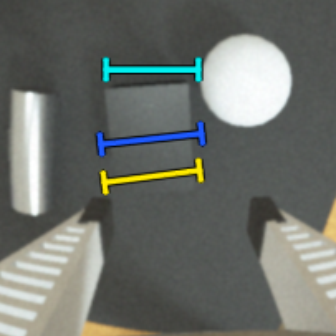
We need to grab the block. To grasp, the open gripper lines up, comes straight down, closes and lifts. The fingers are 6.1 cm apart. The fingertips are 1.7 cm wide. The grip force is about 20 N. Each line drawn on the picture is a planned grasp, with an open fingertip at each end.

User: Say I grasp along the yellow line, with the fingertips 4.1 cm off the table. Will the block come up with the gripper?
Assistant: No.
